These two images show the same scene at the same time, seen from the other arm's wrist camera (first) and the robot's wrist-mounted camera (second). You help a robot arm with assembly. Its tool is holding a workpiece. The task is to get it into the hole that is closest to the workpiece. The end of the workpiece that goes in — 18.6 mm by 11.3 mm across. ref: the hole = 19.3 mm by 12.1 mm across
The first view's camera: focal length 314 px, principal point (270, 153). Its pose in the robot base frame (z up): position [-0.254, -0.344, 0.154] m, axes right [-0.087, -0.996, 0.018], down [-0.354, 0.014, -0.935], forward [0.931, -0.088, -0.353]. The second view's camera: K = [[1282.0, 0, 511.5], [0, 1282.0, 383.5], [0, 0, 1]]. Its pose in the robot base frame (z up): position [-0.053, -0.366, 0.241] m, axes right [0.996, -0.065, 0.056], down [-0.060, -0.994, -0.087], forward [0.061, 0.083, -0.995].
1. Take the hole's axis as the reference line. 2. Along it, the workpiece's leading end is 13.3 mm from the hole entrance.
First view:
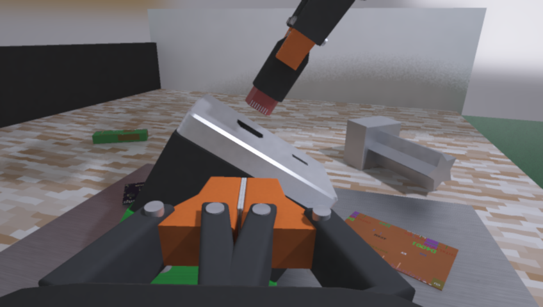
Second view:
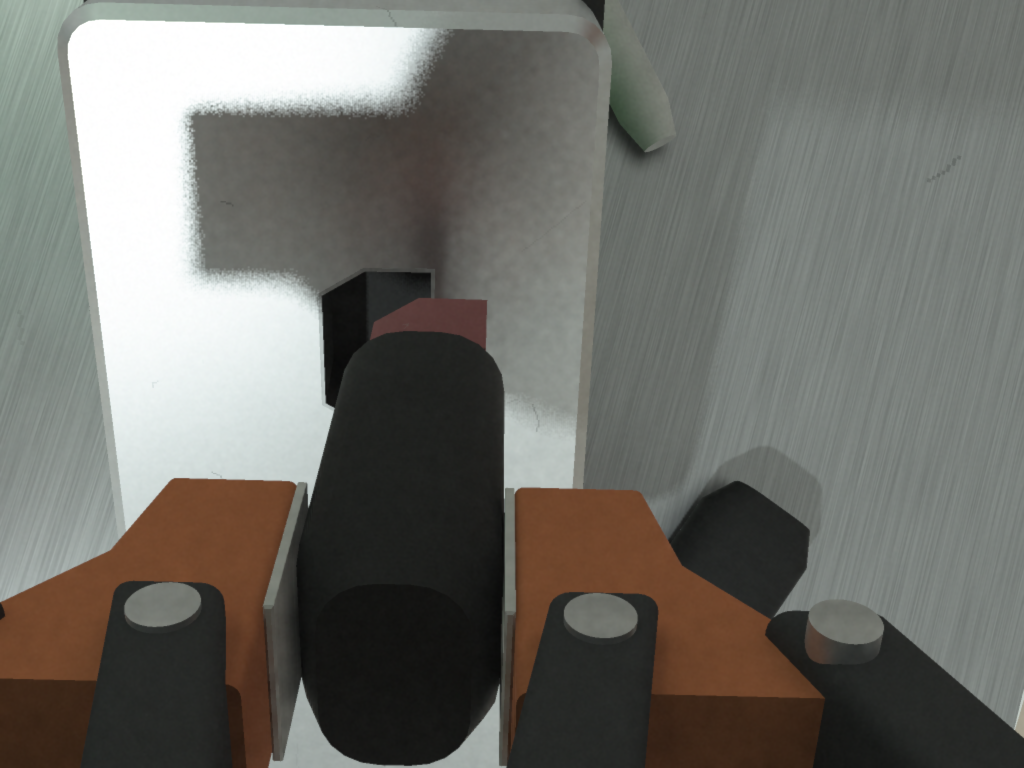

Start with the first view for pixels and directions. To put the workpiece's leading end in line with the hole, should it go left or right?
right

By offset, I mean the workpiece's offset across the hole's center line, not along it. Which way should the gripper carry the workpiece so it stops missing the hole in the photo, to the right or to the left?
It should carry it to the right.

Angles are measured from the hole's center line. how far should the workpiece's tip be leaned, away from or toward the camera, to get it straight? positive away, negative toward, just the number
-2°

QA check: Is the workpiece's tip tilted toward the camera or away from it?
The tip is tilted 2° away from the camera.

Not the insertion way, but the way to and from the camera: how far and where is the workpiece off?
6 mm too far from the camera
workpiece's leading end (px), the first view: (257, 107)
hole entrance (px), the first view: (250, 129)
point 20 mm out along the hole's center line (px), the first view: (266, 103)
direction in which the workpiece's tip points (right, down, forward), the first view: [-0.54, 0.78, 0.33]
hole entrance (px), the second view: (377, 351)
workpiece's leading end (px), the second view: (430, 380)
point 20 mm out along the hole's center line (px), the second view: (367, 437)
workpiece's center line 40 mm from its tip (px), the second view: (401, 616)
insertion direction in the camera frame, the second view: [-0.04, -0.45, 0.89]
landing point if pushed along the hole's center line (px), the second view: (431, 327)
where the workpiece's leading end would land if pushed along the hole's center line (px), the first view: (246, 124)
